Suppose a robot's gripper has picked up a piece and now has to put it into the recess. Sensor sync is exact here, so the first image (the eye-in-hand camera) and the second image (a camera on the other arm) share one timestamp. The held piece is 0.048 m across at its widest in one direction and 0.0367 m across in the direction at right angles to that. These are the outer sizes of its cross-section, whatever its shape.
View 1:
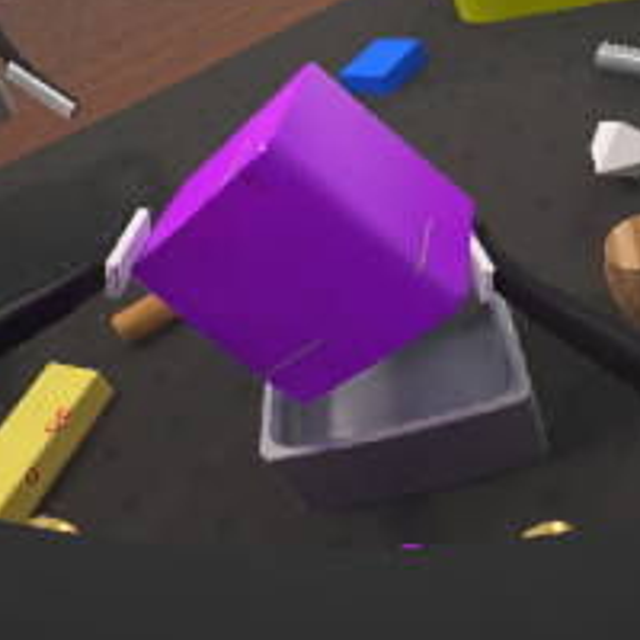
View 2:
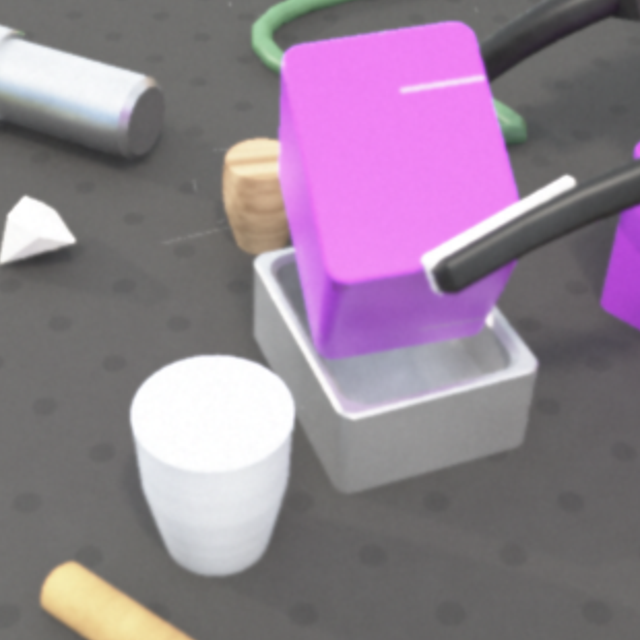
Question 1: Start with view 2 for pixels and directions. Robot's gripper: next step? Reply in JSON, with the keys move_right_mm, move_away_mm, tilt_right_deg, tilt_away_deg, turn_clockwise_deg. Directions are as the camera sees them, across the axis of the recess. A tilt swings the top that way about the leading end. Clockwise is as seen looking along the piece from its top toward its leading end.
{"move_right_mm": 3.4, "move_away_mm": -4.4, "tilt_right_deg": -4, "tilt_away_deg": 30, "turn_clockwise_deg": -9}
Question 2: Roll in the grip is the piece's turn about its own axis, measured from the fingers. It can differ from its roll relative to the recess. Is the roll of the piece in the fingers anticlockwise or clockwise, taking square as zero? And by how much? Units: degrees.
clockwise, 20 degrees
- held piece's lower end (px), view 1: [388, 305]
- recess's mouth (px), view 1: [384, 357]
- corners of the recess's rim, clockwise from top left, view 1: [282, 324], [480, 271], [510, 389], [275, 445]
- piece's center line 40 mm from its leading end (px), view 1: [242, 186]
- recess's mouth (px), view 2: [390, 308]
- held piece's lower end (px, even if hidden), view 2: [380, 243]
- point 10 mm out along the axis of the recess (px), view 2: [393, 273]
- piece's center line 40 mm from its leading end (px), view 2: [399, 161]
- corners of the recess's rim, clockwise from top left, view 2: [270, 261], [421, 228], [520, 360], [353, 403]
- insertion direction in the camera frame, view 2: [-0.02, 0.75, 0.66]
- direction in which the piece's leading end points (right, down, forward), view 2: [-0.04, 0.32, 0.95]
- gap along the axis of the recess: 0.0143 m
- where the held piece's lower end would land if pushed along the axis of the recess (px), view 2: [376, 295]
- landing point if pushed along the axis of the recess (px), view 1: [408, 347]
